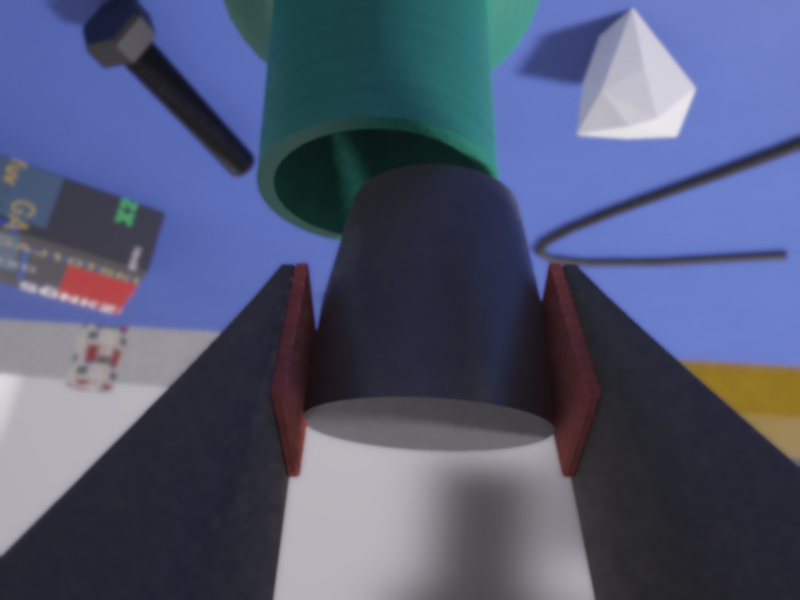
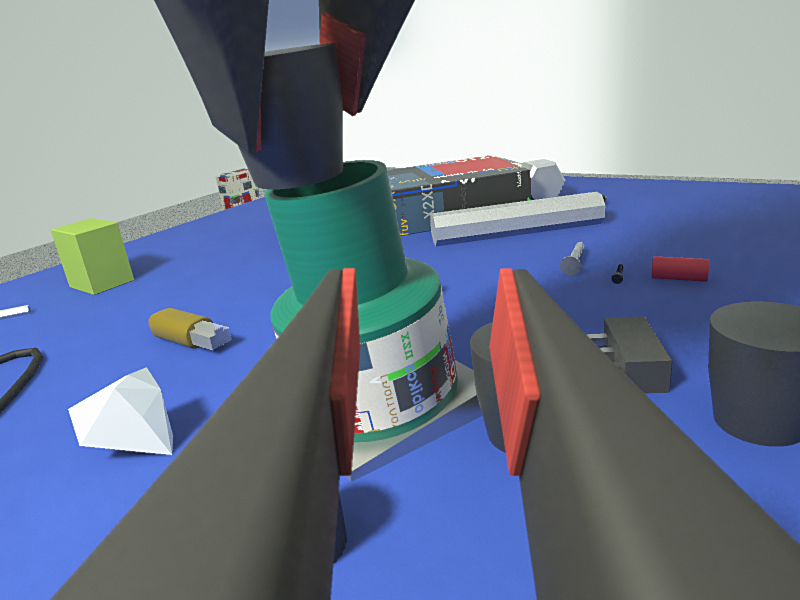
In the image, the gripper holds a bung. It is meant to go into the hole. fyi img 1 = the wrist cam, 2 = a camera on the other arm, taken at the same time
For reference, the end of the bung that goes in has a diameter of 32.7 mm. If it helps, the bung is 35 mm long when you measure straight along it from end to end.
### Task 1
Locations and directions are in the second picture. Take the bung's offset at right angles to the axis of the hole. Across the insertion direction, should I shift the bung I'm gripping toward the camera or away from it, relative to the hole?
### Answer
I should shift it away from the camera.

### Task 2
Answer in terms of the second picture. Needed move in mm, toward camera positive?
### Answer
-5.2 mm

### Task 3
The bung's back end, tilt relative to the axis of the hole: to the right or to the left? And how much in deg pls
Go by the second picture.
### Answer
right, 4°

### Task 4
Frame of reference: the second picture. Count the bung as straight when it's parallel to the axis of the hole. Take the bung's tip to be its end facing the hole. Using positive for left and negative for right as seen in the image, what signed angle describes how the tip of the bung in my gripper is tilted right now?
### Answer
4°

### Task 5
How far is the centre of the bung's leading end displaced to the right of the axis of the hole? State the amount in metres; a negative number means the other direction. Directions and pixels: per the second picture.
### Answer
-0.0076

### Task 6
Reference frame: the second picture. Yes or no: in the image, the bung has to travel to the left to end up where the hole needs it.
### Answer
No

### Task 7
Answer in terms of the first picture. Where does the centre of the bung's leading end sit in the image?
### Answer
(435, 213)

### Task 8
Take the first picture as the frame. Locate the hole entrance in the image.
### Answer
(378, 192)

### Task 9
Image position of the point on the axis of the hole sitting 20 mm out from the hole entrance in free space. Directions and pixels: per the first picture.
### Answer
(376, 307)

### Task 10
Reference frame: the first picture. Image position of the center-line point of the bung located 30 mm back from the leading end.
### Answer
(427, 395)

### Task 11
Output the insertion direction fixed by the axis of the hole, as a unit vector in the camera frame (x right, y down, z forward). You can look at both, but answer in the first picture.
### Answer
[0.00, -0.93, 0.36]

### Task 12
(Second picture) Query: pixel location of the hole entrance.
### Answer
(325, 178)

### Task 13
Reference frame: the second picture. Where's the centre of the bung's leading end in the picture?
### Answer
(299, 176)

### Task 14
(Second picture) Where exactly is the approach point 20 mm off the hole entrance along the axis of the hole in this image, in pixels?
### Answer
(308, 113)

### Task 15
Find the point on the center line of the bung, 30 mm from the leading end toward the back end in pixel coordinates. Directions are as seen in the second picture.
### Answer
(277, 70)

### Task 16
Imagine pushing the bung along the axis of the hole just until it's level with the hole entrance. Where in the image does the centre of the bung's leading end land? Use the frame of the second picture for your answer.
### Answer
(302, 188)

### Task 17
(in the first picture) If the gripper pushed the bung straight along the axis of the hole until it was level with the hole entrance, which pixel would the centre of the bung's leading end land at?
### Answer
(434, 192)

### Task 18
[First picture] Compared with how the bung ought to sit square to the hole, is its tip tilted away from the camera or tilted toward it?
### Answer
Away from the camera

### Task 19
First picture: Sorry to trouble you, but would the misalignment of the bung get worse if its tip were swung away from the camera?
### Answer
Yes

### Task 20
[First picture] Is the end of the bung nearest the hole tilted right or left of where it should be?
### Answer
right

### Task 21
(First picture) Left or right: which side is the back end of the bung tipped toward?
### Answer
Left
